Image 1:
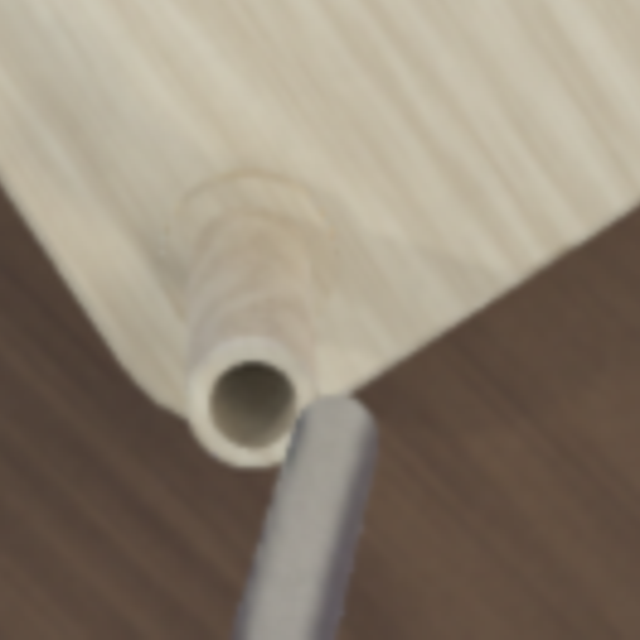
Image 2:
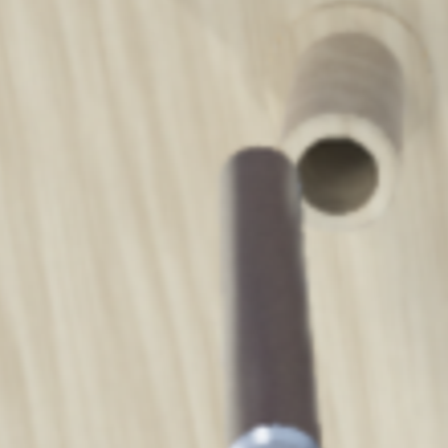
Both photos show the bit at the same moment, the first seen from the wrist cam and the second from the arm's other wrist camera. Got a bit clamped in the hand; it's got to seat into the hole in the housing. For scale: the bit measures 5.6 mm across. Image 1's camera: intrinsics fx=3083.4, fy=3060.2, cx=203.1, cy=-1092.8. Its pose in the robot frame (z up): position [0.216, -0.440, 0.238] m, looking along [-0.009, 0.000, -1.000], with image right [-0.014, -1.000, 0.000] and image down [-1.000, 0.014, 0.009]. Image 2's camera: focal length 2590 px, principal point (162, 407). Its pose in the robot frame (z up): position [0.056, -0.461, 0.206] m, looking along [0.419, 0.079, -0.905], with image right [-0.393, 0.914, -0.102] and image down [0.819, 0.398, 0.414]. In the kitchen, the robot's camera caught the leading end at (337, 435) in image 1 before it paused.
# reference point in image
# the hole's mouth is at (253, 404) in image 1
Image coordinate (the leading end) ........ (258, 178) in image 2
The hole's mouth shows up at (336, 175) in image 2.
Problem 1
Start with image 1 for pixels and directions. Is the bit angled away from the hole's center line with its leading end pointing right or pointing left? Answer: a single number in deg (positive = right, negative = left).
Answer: 8
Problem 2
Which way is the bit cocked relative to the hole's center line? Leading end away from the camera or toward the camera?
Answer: Away
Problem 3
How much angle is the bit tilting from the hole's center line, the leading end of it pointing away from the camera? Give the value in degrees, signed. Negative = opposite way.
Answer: 6
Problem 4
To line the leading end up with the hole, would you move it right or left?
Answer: Left
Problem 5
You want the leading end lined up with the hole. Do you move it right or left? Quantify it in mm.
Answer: 5 mm left
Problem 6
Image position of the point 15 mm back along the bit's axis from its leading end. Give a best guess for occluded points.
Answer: (310, 535)
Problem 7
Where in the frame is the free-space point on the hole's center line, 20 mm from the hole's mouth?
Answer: (258, 569)
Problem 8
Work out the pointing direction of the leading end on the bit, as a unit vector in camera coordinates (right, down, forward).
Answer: [0.15, 0.09, 0.98]
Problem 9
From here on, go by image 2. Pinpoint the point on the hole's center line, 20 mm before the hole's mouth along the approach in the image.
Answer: (324, 281)
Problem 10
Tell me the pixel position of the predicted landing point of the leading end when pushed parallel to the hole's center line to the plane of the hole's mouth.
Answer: (263, 152)
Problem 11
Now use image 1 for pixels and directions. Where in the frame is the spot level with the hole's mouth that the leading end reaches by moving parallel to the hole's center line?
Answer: (333, 394)
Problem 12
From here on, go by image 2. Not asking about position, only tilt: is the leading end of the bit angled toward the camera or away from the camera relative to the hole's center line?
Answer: Toward
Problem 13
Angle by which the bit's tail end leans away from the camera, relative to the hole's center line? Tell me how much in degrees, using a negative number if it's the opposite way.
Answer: 8
